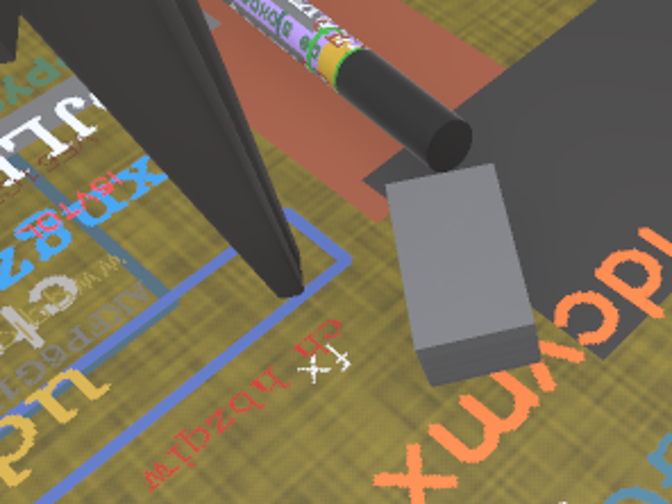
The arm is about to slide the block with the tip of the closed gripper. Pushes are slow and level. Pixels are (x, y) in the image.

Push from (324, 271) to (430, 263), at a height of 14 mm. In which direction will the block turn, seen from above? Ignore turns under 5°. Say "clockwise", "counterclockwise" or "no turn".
no turn

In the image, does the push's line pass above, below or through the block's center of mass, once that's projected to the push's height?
Through it

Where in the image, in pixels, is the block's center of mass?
(463, 272)

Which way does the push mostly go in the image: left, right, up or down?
right
